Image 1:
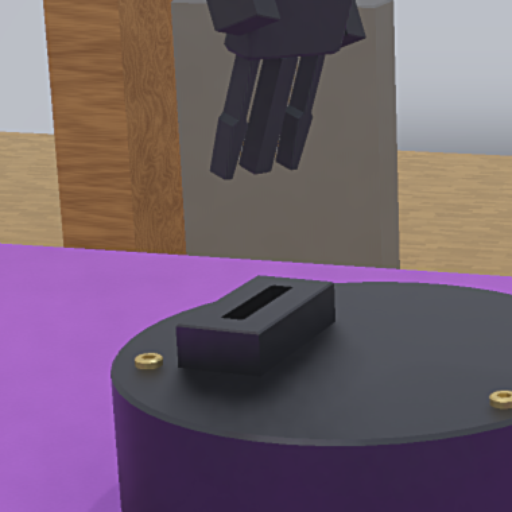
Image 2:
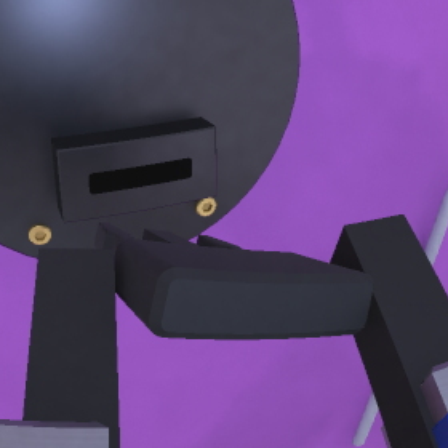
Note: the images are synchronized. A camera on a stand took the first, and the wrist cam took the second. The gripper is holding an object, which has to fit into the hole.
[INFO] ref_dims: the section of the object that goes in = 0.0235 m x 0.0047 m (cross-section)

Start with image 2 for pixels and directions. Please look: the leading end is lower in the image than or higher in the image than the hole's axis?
Lower
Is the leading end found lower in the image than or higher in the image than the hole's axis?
Lower
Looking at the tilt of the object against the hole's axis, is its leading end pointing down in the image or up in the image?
Down
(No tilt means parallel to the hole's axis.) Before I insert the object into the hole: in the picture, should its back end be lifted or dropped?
Dropped
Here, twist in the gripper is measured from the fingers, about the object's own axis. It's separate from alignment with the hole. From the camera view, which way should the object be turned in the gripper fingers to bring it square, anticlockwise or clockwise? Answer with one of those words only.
anticlockwise
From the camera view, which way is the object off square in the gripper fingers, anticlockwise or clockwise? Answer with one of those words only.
clockwise
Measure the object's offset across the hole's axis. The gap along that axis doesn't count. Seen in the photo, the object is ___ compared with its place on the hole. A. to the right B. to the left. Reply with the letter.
B
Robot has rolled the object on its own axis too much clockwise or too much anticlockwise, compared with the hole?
clockwise
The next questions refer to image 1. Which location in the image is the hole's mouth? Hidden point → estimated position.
(257, 301)
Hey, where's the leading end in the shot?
(254, 169)
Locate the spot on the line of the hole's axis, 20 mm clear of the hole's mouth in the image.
(253, 205)
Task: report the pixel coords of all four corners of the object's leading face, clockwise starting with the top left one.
(208, 170), (282, 159), (298, 169), (225, 180)
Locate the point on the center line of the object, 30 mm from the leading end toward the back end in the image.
(287, 28)
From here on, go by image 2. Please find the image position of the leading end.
(153, 242)
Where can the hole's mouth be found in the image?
(141, 176)
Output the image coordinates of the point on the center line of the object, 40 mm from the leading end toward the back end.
(259, 299)
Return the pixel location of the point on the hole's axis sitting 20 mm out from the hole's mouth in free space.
(172, 212)
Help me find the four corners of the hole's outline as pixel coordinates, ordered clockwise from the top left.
(88, 173), (191, 157), (192, 177), (89, 194)
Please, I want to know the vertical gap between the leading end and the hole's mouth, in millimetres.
25.9 mm
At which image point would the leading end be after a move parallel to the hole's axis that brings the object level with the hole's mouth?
(117, 189)
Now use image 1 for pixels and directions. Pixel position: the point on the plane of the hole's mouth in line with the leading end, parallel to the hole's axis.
(260, 293)
